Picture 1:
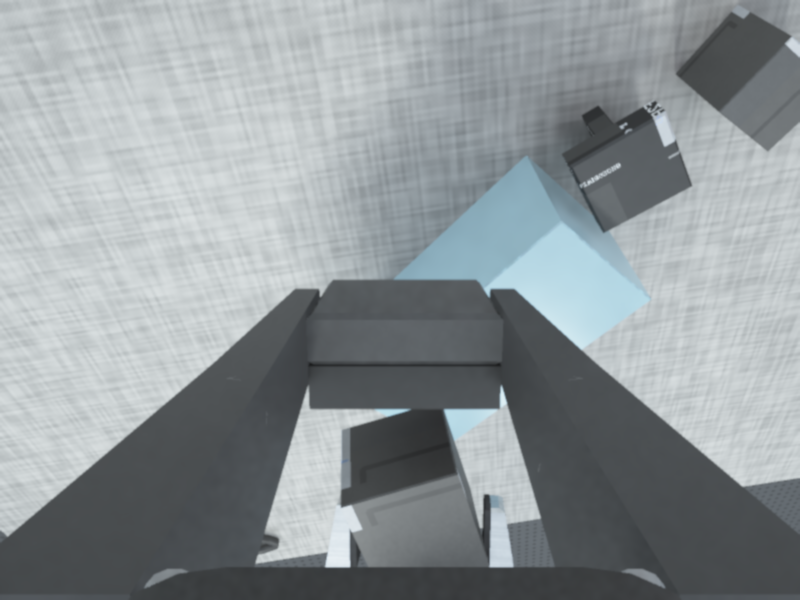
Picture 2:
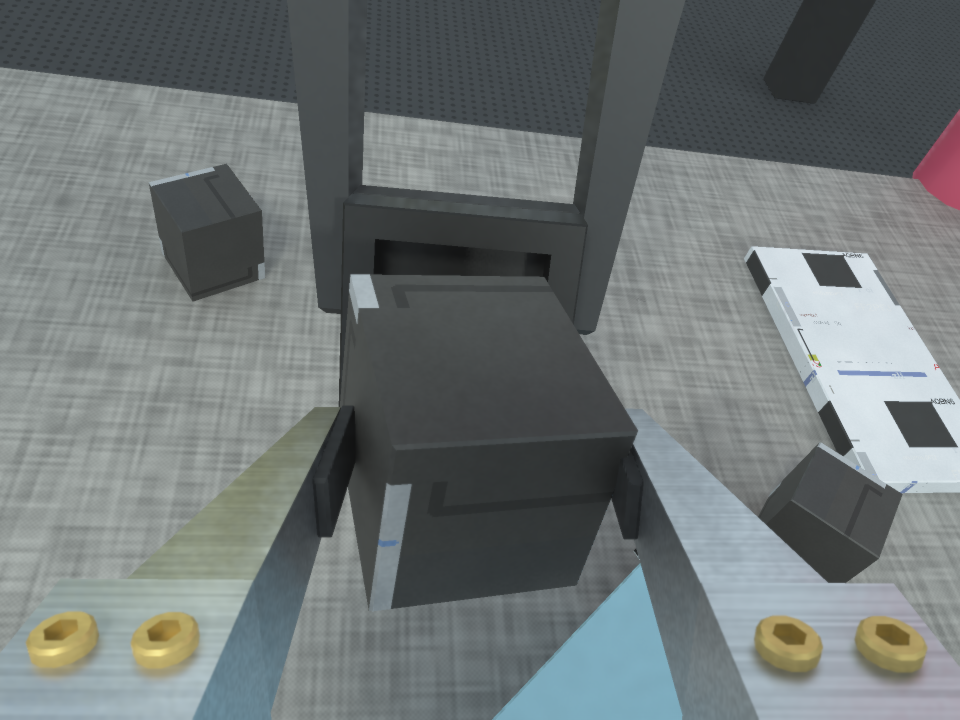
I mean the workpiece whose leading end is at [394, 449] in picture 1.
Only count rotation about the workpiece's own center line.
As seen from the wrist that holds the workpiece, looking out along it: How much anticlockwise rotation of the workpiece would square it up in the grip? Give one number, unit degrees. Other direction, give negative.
9.8
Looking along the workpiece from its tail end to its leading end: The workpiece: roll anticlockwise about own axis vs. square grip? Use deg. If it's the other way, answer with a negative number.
-9.8
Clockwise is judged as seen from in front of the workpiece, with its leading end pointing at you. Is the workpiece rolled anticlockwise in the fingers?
yes
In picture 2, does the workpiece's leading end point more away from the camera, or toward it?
away
